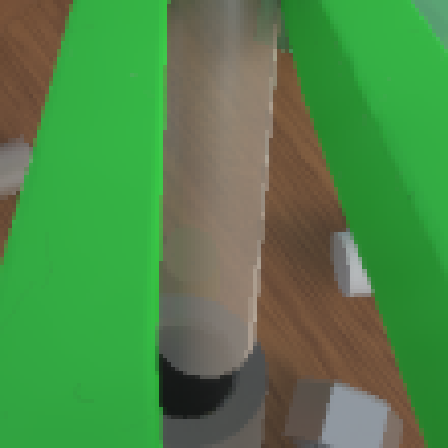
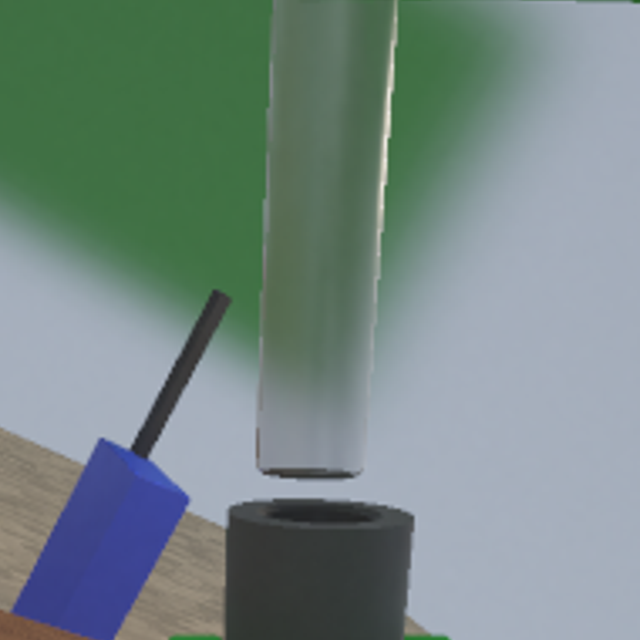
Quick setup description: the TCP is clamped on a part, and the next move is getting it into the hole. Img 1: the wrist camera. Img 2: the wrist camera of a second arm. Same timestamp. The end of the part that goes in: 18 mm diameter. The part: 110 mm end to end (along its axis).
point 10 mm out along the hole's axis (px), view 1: (182, 329)
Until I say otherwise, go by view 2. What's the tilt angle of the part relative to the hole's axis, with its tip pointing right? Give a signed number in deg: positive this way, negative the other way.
0
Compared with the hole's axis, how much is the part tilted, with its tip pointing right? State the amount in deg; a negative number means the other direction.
0
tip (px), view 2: (309, 473)
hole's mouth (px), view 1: (181, 366)
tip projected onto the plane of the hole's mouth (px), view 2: (307, 508)
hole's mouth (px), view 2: (319, 512)
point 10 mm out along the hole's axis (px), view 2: (323, 450)
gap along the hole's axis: 5.8 mm
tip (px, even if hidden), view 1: (202, 334)
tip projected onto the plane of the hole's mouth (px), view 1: (202, 355)
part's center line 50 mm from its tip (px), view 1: (212, 123)
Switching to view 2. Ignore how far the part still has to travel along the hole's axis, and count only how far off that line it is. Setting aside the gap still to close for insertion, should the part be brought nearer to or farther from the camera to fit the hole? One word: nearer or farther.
nearer
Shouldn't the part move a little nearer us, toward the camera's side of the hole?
Yes
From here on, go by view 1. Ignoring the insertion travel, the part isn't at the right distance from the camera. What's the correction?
Bring it closer to the camera.
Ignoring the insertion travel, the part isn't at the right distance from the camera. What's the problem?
It's too far from the camera.
